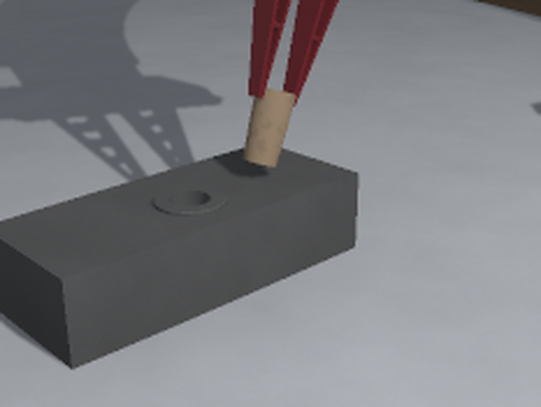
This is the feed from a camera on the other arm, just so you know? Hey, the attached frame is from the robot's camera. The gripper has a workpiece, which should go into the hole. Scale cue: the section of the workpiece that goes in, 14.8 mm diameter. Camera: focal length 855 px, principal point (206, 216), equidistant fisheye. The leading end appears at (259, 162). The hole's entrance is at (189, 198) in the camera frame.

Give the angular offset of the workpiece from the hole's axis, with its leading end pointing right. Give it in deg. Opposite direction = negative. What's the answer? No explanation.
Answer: -14.2

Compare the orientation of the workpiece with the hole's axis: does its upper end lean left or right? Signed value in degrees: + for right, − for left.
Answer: 14.2

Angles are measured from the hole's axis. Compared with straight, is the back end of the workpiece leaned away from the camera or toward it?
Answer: Away from the camera

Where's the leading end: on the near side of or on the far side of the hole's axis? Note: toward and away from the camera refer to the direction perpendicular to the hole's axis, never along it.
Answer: Far side
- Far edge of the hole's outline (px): (190, 190)
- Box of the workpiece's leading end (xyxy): [242, 158, 275, 167]
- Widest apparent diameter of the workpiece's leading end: 34 px
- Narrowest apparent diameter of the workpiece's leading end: 2 px
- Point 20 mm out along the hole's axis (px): (187, 144)
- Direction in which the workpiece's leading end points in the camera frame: [-0.23, 0.97, 0.13]
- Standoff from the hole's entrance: 4.1 mm
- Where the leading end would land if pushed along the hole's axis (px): (259, 173)
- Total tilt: 20.7 degrees
